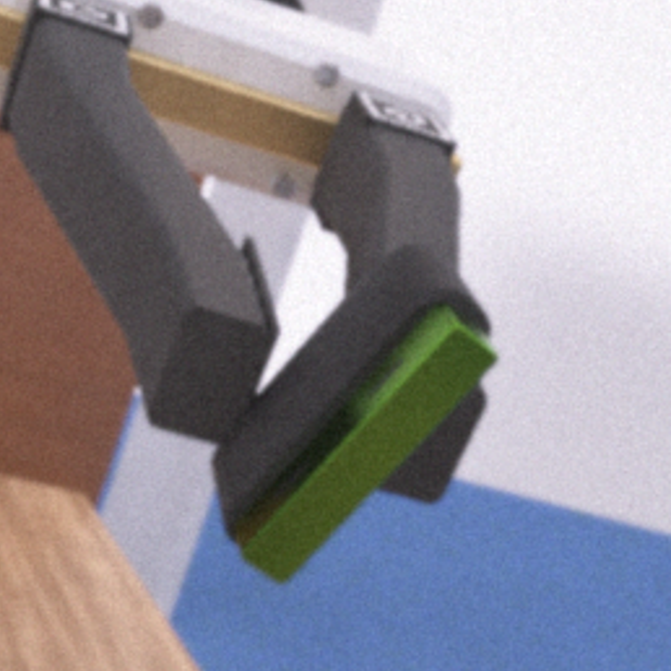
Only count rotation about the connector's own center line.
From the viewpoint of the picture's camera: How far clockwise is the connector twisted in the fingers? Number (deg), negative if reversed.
20
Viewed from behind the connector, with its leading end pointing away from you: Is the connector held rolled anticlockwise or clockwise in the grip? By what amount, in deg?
20° anticlockwise
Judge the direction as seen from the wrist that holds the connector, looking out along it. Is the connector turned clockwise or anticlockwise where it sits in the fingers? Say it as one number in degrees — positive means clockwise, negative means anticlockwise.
-20
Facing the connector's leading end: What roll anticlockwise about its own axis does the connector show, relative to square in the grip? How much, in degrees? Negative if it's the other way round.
-20
